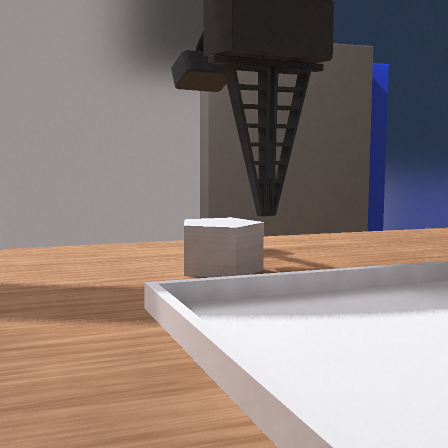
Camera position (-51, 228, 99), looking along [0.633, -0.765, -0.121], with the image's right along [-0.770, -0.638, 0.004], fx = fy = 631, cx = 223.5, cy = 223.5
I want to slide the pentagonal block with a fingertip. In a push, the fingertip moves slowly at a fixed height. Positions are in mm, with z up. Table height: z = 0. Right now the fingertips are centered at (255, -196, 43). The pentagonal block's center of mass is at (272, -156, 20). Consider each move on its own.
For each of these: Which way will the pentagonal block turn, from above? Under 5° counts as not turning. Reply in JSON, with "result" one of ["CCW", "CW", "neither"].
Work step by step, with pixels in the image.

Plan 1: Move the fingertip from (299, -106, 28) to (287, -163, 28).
Center of mass: (219, 246)
Path: (151, 239) to (211, 233)
Looking along the push, its line passes 17 mm left of the center of mass.
Pushing on the left turns it clockwise.
Answer: {"result": "CW"}

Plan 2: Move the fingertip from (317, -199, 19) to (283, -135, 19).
Center of mass: (219, 246)
Path: (212, 236) to (191, 248)
Looking along the push, its line passes 20 mm right of the center of mass.
Pushing on the right turns it counterclockwise.
Answer: {"result": "CCW"}
